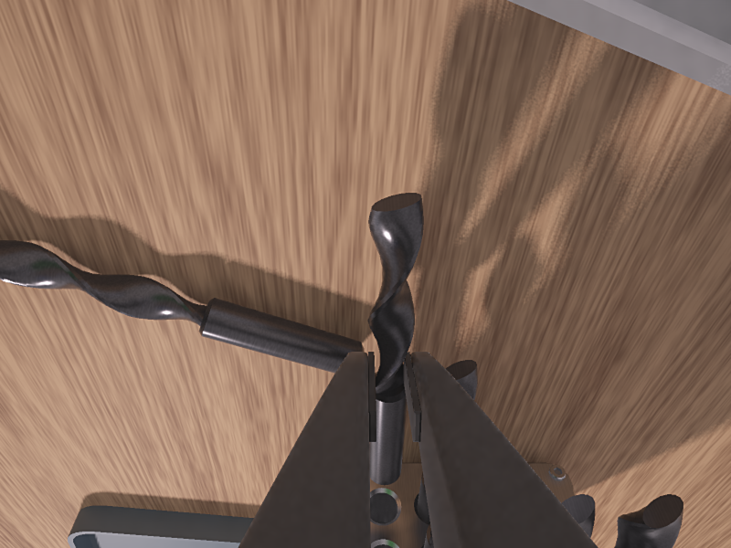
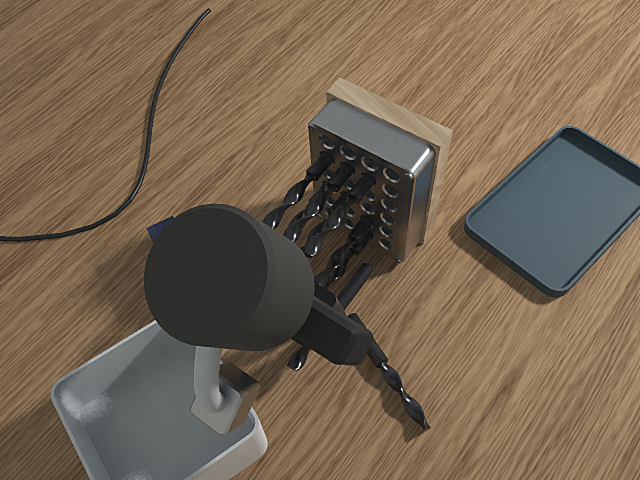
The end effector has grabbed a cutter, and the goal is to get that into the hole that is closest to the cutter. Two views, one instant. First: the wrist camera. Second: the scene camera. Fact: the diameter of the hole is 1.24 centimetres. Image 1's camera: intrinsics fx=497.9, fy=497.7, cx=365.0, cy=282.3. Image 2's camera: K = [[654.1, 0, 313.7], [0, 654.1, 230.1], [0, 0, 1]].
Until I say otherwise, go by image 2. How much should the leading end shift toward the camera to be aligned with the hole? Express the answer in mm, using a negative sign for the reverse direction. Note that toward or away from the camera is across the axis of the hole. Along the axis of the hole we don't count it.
0
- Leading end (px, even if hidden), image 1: [384, 470]
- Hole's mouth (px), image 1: [382, 506]
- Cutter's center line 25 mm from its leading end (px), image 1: [385, 431]
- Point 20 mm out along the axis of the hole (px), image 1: [383, 481]
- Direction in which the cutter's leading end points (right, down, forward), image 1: [0.00, 0.76, 0.65]
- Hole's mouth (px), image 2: [385, 244]
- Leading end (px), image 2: [368, 266]
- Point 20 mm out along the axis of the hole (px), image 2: [373, 260]
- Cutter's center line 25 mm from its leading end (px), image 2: [352, 288]
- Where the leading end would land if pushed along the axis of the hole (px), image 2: [385, 244]
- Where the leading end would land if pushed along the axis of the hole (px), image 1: [382, 506]
